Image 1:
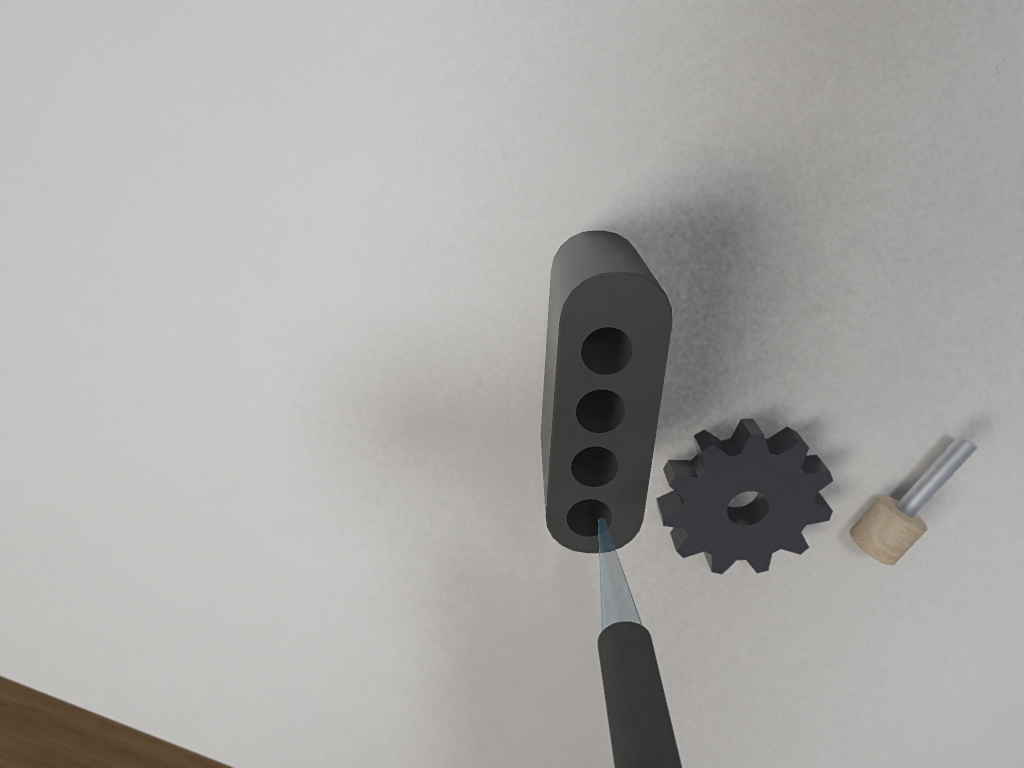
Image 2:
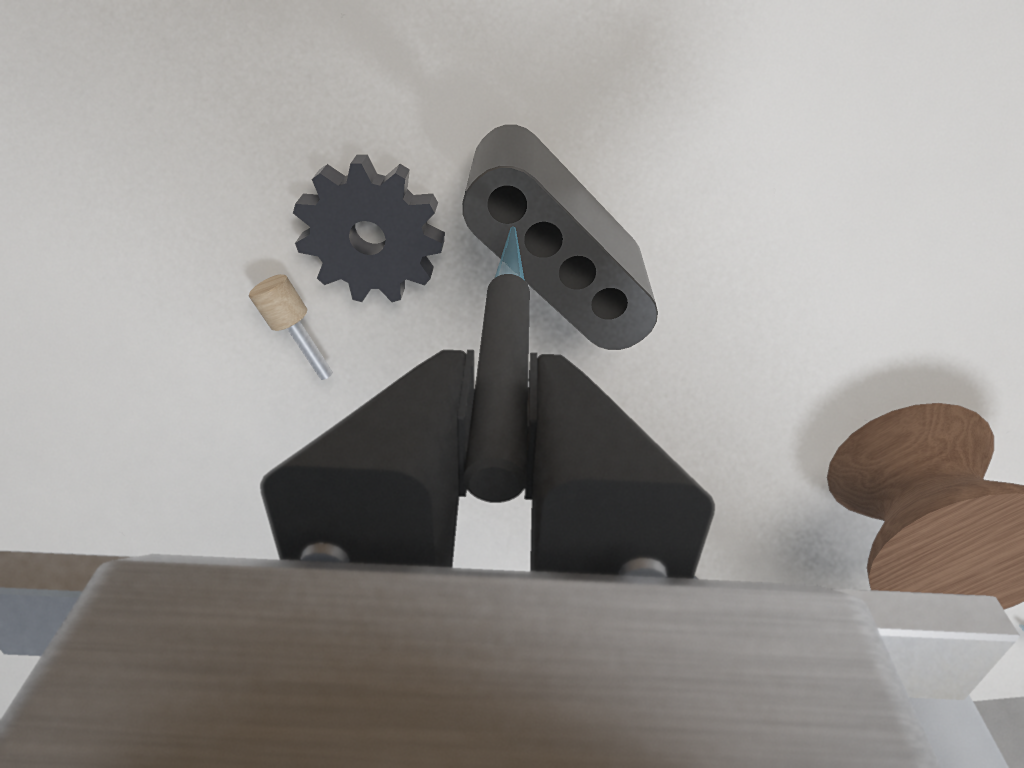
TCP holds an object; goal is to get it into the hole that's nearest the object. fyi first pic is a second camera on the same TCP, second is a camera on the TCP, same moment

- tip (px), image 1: [601, 520]
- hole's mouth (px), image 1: [589, 518]
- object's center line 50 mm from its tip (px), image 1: [637, 712]
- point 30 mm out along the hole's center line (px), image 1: [604, 610]
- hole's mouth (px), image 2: [507, 204]
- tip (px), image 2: [513, 229]
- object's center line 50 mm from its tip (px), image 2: [505, 326]
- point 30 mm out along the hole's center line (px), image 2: [502, 252]
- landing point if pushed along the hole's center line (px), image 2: [513, 219]
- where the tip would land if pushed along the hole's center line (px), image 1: [598, 503]

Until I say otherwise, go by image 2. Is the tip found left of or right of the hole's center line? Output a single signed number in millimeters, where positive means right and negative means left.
2.1

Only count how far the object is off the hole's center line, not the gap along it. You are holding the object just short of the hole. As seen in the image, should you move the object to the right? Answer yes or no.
No

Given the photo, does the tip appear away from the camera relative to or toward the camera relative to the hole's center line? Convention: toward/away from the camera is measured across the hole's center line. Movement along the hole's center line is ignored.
away

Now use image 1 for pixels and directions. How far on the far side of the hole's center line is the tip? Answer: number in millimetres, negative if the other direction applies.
-3.7

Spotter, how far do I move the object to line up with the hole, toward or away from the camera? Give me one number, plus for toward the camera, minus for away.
-3.7 mm

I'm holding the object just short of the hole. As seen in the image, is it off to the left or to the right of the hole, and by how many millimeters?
To the right, 2.7 mm

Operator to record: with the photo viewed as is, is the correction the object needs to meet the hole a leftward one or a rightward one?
Leftward
